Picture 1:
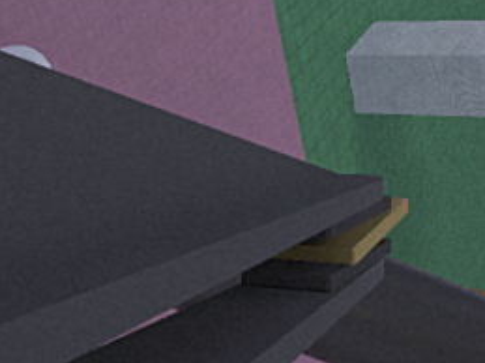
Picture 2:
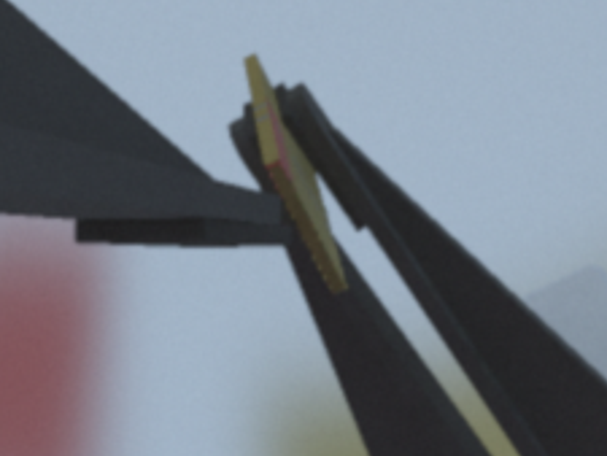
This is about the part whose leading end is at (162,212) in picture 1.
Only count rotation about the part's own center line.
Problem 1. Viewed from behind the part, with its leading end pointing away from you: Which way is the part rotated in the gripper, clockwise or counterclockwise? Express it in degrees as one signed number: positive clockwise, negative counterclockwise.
-7
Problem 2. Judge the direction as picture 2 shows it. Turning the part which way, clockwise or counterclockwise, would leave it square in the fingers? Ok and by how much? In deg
Counterclockwise, 7°
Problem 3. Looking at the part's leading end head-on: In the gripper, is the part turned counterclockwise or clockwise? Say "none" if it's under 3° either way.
Clockwise
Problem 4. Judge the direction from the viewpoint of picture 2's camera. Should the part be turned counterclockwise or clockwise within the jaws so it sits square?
Counterclockwise
